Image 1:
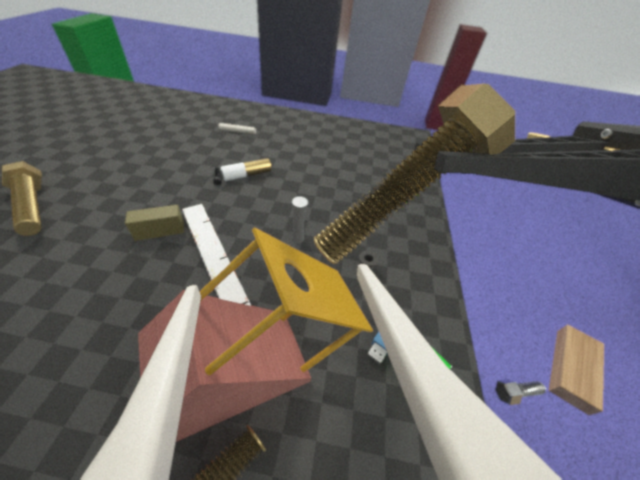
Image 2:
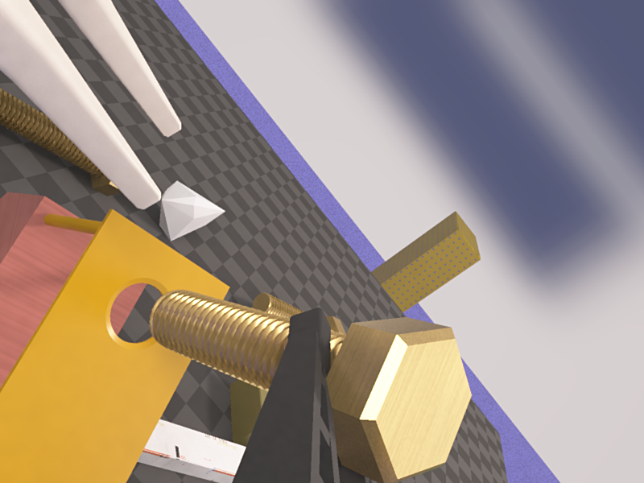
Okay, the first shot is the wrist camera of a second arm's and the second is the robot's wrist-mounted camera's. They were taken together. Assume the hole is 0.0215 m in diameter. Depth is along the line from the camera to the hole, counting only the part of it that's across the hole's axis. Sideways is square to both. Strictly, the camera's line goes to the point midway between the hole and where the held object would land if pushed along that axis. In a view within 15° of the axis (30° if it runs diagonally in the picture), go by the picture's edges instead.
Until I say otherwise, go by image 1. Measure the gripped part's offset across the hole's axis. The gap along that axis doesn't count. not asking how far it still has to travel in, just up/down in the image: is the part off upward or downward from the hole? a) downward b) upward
b
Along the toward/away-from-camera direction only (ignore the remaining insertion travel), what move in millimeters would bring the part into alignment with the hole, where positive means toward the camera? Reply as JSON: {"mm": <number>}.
{"mm": -2.1}
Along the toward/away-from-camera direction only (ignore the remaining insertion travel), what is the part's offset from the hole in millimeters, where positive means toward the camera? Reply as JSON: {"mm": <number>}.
{"mm": 2.1}
